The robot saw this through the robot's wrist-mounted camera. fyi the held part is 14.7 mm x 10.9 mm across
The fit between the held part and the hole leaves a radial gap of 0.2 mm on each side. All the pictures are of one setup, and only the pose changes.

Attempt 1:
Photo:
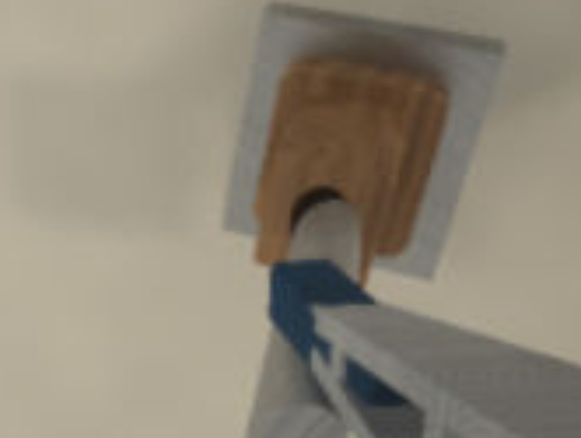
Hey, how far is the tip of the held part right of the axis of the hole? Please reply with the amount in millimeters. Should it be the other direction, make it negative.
+2
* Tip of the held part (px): (326,234)
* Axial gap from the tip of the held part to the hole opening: 4 mm

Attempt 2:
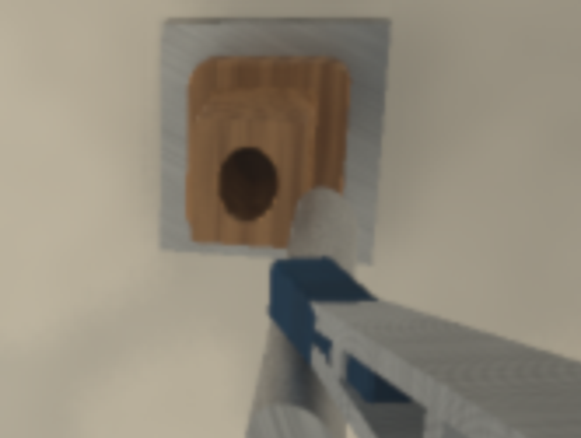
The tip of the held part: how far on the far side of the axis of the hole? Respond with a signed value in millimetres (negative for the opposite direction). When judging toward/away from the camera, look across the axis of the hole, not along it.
+3
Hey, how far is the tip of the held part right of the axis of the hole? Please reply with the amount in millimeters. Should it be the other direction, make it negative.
+16
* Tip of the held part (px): (326,224)
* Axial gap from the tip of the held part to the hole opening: 4 mm

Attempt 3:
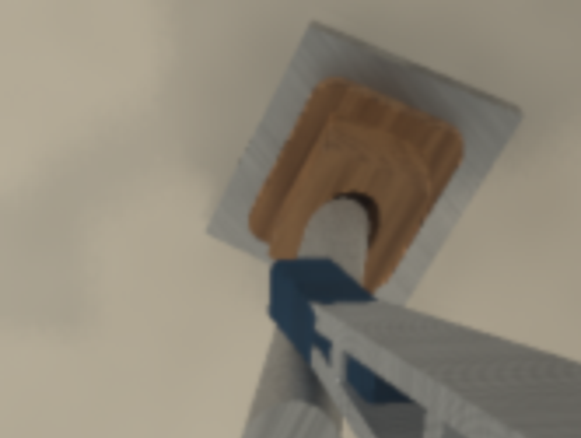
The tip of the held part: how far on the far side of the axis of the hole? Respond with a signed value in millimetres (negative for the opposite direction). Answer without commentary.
-1
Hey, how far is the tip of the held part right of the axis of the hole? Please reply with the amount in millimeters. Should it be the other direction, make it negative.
-2
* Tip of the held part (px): (335,234)
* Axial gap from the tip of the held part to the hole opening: 9 mm

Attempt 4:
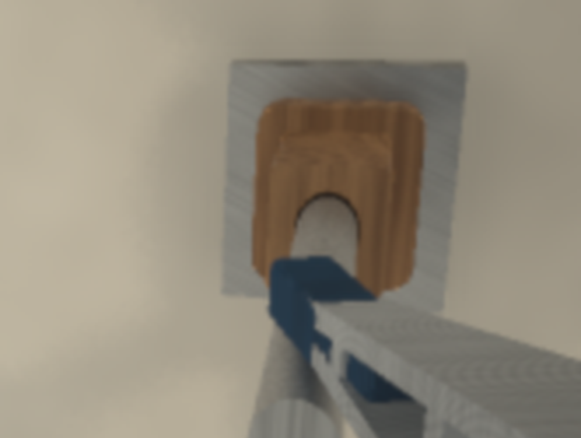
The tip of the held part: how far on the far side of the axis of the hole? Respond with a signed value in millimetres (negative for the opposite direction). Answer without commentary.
0
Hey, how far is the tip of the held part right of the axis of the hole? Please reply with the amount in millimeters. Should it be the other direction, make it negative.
0
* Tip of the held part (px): (326,234)
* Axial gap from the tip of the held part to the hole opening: 2 mm

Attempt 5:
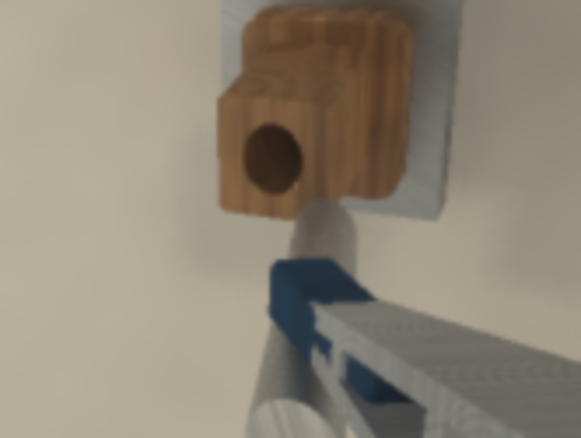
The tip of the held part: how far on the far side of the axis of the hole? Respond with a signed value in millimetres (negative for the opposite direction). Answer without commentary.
+4
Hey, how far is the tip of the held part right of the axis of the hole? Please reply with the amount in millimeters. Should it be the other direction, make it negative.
+16
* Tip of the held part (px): (326,234)
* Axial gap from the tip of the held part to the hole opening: 6 mm
